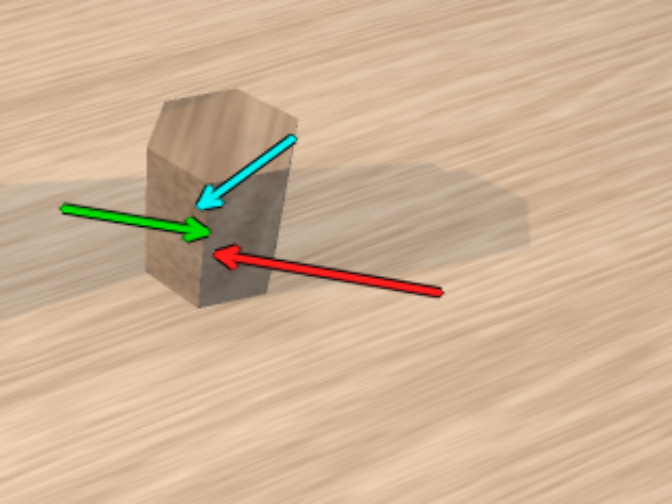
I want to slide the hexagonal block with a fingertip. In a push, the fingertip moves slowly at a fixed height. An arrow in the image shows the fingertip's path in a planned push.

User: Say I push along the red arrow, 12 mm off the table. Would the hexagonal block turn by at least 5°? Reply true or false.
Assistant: true
